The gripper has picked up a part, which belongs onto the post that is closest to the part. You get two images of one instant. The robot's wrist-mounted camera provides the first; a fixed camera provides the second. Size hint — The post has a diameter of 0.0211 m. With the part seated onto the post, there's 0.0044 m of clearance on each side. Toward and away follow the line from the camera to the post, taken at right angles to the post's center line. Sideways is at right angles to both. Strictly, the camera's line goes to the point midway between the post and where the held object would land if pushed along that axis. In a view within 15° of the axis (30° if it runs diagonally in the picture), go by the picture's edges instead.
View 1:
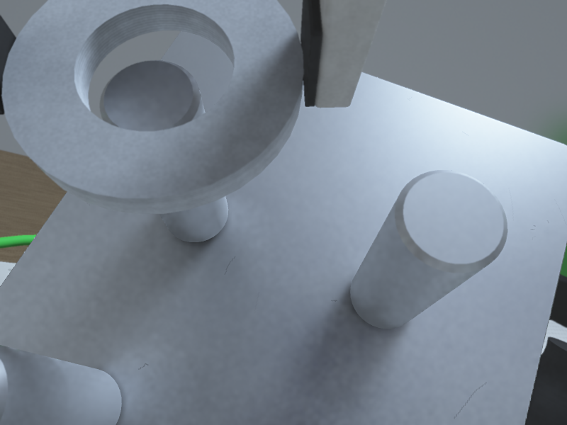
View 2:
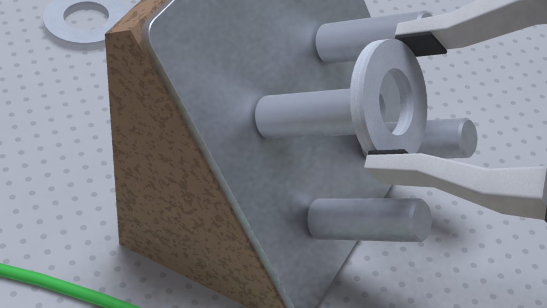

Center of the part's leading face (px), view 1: (163, 87)
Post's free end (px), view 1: (148, 95)
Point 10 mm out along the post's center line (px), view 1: (134, 62)
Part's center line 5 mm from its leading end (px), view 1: (157, 70)
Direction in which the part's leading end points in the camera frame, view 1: [0.00, 0.38, 0.92]
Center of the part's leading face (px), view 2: (383, 102)
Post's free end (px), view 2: (374, 110)
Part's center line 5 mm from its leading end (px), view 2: (393, 102)
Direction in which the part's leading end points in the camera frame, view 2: [-0.79, 0.03, 0.61]
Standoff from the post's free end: 3.4 mm
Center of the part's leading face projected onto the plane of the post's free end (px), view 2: (377, 103)
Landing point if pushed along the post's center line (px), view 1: (167, 97)
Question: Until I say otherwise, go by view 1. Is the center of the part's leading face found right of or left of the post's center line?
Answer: Right
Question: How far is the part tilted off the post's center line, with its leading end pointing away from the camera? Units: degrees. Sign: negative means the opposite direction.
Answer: 0
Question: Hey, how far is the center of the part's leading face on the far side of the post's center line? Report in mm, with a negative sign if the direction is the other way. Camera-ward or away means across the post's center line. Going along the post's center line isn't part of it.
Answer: -2.0
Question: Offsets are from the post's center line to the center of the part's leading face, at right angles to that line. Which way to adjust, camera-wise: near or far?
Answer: Far.
